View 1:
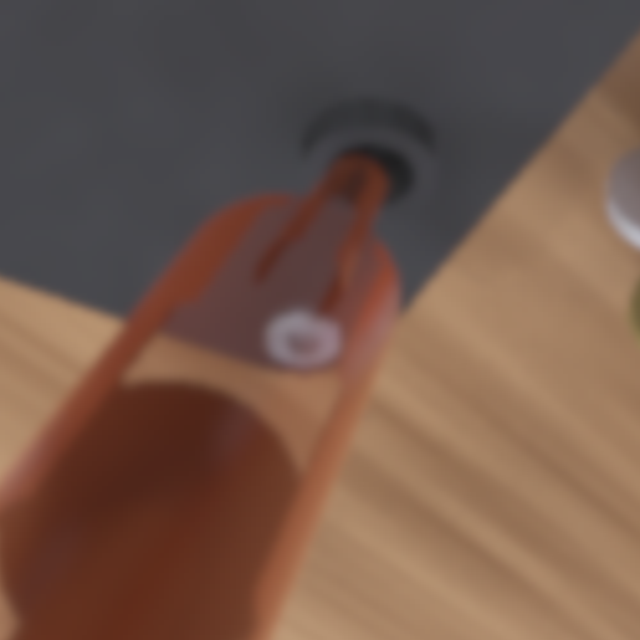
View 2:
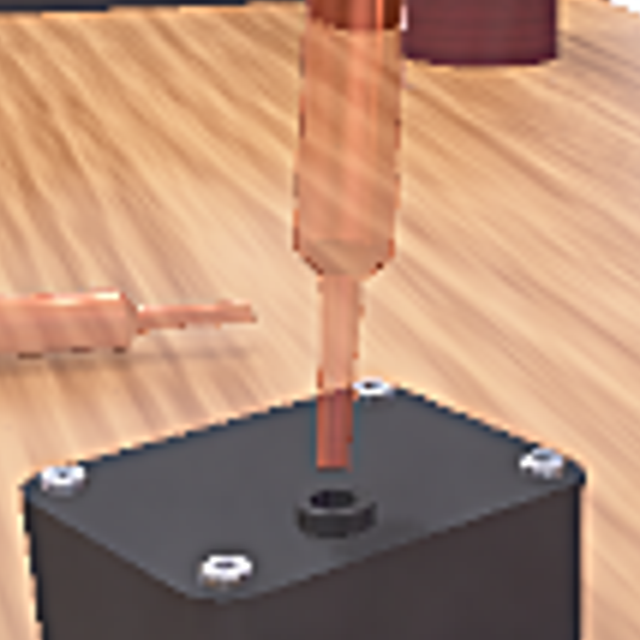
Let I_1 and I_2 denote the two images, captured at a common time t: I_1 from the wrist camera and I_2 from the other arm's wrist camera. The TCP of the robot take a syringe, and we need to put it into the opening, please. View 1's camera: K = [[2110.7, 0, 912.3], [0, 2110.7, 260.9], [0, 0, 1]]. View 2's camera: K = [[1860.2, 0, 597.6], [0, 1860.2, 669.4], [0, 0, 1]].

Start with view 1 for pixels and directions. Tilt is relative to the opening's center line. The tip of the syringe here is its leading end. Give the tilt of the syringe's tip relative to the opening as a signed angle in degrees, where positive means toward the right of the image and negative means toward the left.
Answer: +7°
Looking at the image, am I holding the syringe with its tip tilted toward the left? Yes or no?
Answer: No
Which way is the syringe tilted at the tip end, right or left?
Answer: Right
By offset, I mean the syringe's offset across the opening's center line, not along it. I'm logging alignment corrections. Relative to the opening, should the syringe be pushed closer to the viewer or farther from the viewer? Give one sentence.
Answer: It should be pushed farther from the viewer.
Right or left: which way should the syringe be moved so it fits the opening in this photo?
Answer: right
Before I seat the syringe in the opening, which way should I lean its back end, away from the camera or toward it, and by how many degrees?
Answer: Away from the camera, by 29 degrees.
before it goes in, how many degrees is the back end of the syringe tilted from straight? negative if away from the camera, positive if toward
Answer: +29°
